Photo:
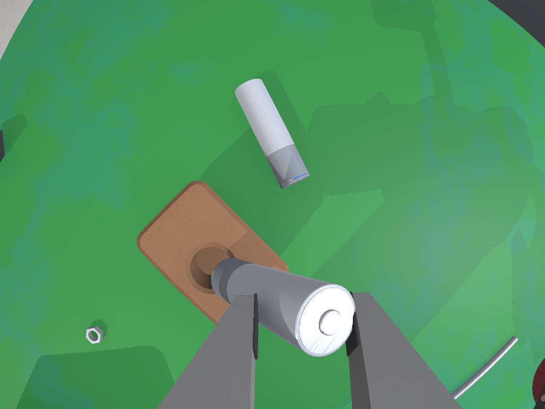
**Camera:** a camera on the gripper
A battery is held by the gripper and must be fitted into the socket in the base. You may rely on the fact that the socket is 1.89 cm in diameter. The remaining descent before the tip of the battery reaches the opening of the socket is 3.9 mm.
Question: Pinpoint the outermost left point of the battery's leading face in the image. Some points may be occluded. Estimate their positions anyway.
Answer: [210, 280]
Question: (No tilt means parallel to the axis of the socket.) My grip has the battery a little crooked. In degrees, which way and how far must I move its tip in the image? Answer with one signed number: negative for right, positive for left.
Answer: -18°
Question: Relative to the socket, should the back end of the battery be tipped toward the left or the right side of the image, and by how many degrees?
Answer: Toward the left side, 18 degrees
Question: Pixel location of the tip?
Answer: [231, 279]
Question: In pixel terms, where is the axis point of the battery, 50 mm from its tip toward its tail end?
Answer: [294, 307]
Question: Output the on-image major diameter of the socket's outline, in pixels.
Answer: 43 px
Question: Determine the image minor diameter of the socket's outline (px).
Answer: 42 px
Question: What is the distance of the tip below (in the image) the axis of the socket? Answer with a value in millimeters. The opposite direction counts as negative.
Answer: 4.0
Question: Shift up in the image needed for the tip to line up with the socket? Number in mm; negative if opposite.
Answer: 4.0
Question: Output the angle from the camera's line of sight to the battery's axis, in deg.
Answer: 22°
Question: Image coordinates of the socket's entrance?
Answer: [211, 268]
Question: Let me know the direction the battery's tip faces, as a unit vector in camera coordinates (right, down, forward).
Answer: [-0.47, 0.06, 0.88]
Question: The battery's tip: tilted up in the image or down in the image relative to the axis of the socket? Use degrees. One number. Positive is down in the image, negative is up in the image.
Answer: -1
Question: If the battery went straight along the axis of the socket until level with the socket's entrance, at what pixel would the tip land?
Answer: [231, 277]
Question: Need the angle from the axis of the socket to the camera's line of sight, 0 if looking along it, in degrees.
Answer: 8°
